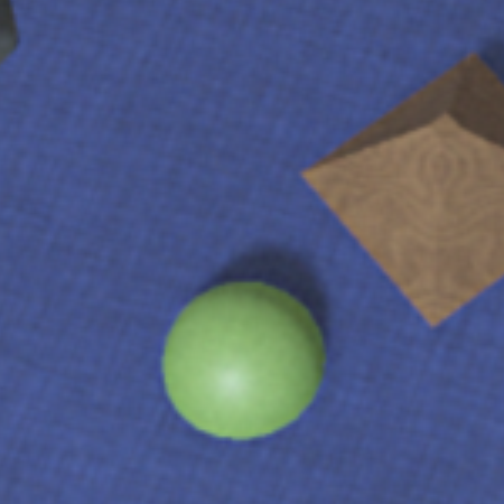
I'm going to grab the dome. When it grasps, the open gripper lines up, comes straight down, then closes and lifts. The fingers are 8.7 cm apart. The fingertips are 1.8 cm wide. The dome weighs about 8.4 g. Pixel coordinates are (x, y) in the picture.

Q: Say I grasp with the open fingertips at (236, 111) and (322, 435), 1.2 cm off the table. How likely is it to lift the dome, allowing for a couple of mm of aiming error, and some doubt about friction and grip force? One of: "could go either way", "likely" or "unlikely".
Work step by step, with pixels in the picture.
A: Way in: clear.
The fingers overlap it by 0.6 cm from their tips.
They meet a corner or a slope.
That's too steep for friction to hold.
Answer: unlikely
